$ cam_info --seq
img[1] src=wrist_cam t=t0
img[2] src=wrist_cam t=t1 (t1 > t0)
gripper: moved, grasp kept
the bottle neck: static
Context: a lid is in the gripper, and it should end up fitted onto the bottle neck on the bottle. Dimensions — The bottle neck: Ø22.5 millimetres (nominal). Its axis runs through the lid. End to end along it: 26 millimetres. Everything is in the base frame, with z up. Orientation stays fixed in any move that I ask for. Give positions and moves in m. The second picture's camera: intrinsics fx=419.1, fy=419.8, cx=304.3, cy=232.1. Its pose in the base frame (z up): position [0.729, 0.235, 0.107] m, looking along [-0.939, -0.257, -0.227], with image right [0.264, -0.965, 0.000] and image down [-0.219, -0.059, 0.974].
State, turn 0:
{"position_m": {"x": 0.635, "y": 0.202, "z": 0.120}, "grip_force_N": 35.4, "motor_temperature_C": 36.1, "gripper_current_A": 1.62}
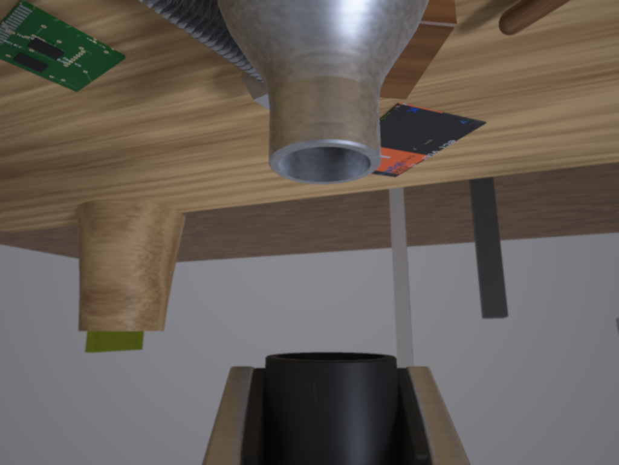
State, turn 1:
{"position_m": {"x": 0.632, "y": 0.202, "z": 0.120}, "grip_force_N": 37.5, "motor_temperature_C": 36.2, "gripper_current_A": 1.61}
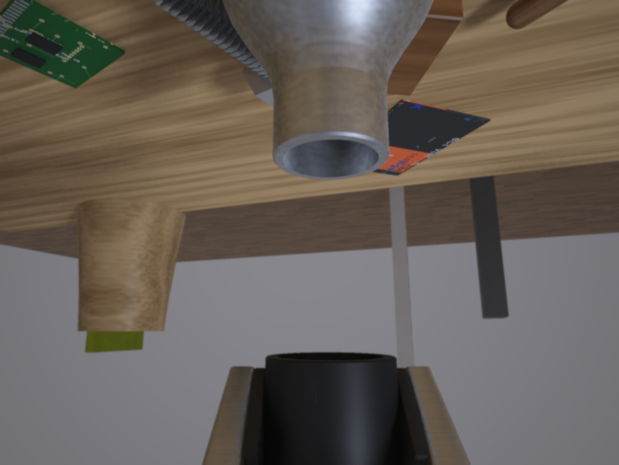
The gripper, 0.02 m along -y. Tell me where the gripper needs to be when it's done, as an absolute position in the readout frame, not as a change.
{"x": 0.632, "y": 0.182, "z": 0.120}

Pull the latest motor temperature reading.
36.2 C

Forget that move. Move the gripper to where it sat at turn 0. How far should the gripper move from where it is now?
{"x": 0.003, "y": 0.000, "z": 0.000}

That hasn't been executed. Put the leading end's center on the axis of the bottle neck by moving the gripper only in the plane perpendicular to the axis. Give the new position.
{"x": 0.650, "y": 0.208, "z": 0.120}
